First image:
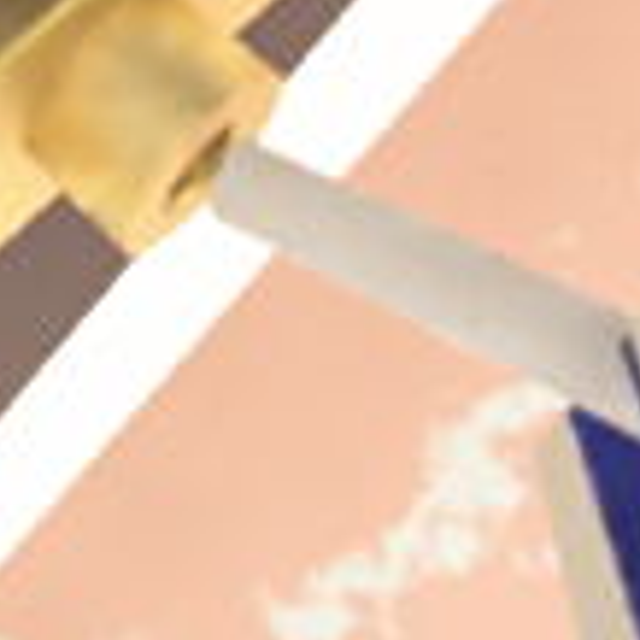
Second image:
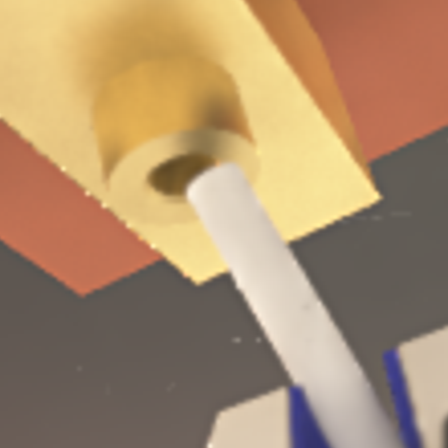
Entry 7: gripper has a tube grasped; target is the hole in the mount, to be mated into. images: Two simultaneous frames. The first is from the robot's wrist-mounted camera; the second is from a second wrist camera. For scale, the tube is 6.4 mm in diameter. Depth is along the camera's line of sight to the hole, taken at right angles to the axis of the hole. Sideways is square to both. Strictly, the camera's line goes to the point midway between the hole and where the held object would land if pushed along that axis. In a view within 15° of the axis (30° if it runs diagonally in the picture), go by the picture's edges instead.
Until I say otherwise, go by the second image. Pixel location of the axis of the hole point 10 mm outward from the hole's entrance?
[204, 254]
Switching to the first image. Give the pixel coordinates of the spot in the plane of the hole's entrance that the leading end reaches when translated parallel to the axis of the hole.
[202, 152]
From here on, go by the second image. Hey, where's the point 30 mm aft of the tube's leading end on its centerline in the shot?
[355, 424]
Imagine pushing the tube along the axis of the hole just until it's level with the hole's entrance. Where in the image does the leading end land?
[208, 163]
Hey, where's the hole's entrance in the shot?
[184, 179]
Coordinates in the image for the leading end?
[213, 181]
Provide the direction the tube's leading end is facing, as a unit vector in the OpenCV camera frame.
[-0.47, -0.81, 0.34]
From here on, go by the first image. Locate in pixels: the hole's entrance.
[205, 166]
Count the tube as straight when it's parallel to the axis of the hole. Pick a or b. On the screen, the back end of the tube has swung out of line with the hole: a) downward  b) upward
b
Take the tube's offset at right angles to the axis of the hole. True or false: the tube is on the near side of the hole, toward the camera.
True
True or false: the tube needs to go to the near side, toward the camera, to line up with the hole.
False
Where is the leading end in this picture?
[229, 177]
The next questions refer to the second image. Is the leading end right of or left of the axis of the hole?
Right
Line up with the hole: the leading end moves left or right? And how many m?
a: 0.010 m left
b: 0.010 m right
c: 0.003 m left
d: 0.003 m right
c
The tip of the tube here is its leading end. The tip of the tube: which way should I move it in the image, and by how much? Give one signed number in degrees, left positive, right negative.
-13°
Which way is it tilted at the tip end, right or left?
left
